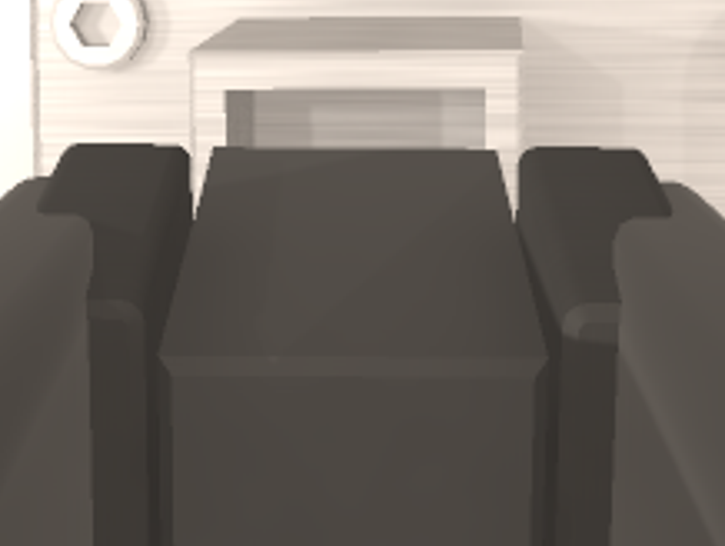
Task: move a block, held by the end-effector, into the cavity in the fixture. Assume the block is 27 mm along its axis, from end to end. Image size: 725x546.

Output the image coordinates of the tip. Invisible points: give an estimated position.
(354, 230)
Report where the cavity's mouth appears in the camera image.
(355, 173)
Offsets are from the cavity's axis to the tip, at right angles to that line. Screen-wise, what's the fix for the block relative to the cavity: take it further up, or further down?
Take it further up on the screen.
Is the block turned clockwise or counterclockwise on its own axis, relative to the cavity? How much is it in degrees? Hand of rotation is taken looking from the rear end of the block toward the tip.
clockwise, 1°
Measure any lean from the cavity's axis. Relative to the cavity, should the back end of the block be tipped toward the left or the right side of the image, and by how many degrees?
Toward the left side, 5 degrees
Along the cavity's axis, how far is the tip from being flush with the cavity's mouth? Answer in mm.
Hard to tell from nearly end-on: probably 9 to 21 mm. A side view would settle it.
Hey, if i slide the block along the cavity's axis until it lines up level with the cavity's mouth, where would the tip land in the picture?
(371, 186)
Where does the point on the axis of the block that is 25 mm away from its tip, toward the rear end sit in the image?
(352, 452)
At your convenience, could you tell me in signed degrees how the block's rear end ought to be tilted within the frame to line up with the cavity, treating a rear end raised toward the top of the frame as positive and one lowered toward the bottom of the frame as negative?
+8°
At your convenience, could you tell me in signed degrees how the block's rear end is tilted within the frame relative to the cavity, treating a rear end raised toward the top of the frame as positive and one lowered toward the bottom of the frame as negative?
-8°
